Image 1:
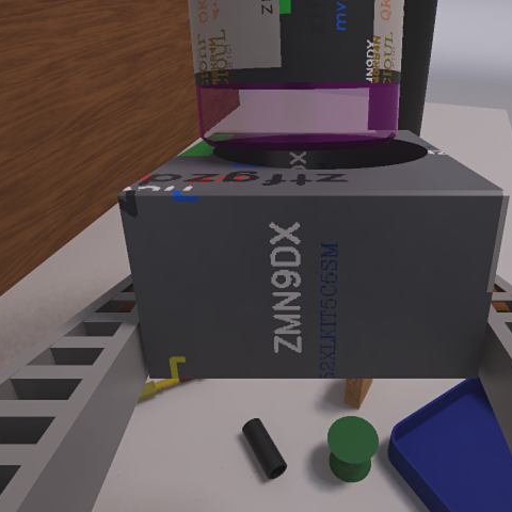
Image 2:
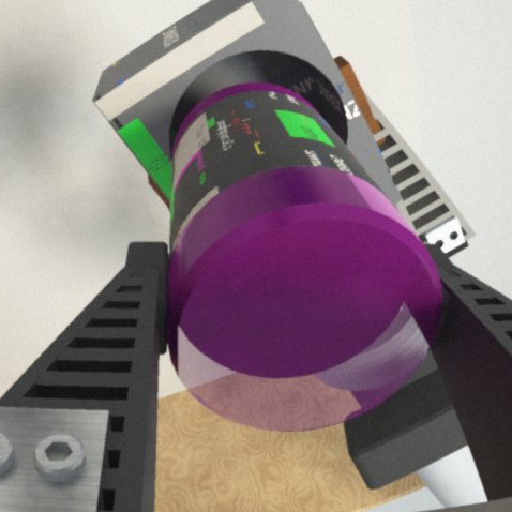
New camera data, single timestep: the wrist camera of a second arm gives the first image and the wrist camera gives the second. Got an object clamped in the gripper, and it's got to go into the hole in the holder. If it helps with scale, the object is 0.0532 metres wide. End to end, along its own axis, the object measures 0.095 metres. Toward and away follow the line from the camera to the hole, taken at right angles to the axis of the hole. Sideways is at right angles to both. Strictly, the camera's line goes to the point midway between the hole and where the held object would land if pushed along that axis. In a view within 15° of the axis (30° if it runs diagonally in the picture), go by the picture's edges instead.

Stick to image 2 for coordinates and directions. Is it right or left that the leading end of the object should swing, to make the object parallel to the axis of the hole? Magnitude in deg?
left, 1.1 degrees
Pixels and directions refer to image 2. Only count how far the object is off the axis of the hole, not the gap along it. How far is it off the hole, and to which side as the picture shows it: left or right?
5 mm to the left
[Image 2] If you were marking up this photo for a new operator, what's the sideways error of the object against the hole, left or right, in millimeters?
Left, 5 mm
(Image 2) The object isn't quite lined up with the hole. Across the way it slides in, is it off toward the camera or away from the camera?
away
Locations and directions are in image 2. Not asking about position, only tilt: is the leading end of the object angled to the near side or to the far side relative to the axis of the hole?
far side
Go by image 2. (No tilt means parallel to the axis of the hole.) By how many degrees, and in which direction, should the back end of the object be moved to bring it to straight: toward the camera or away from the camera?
3.5°, away from the camera
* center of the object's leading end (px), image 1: [299, 141]
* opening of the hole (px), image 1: [320, 147]
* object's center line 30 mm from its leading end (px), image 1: [297, 20]
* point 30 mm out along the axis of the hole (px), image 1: [320, 30]
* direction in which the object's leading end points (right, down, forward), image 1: [0.01, 0.94, 0.33]
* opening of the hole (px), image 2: [260, 139]
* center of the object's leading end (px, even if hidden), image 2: [252, 159]
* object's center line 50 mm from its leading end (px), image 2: [275, 227]
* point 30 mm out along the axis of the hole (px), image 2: [279, 176]
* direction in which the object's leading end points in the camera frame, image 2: [0.00, -0.52, 0.86]
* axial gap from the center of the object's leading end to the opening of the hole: 2 mm
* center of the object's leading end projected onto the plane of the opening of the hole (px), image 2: [251, 157]
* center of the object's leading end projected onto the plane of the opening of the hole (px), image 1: [299, 149]
